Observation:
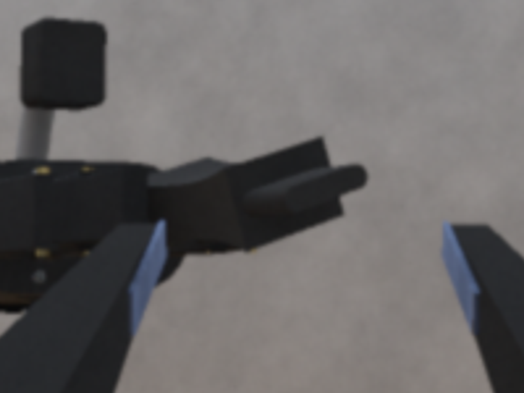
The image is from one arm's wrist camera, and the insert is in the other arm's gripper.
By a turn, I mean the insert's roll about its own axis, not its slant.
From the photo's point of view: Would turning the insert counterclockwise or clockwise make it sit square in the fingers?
Clockwise
